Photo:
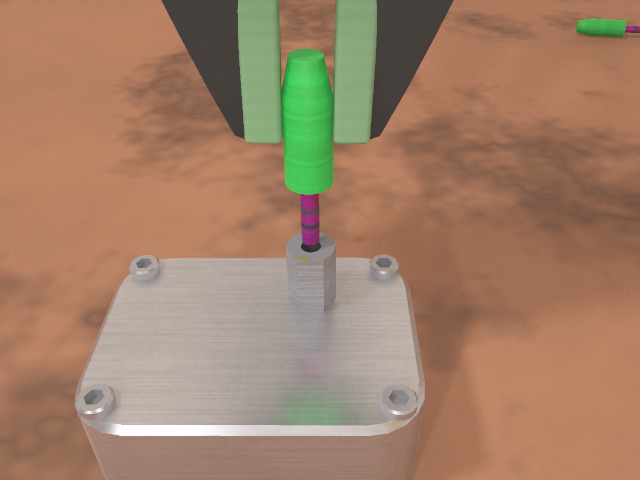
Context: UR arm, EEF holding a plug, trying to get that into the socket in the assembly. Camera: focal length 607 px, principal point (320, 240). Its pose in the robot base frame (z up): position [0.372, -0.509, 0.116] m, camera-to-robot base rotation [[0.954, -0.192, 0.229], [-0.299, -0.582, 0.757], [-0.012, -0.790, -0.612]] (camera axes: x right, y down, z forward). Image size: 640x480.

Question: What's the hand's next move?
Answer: It's lined up and straight, so slide it straight in.

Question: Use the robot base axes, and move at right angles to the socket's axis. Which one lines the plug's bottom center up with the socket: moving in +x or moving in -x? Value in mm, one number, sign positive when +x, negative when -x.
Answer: 0.0

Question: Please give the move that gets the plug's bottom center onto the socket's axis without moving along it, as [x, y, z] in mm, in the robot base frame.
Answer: [0.0, -0.1, 0.0]

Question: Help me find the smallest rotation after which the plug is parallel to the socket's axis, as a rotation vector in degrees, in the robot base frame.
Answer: [0, 0, 0]

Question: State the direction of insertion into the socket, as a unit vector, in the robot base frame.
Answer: [0.00, 0.00, -1.00]

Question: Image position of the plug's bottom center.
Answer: (310, 241)

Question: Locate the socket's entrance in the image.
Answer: (310, 246)

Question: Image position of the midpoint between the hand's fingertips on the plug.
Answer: (307, 134)

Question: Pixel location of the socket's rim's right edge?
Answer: (320, 246)

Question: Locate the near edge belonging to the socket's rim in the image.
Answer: (311, 252)

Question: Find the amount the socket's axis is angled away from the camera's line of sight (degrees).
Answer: 51.7°

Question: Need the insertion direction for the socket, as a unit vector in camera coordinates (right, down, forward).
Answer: [0.01, 0.79, 0.61]

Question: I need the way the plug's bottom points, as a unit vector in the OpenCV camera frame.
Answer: [0.01, 0.79, 0.61]

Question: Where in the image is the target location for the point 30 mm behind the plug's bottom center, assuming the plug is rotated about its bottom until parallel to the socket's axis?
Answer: (306, 99)

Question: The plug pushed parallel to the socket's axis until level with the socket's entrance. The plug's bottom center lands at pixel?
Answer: (310, 246)
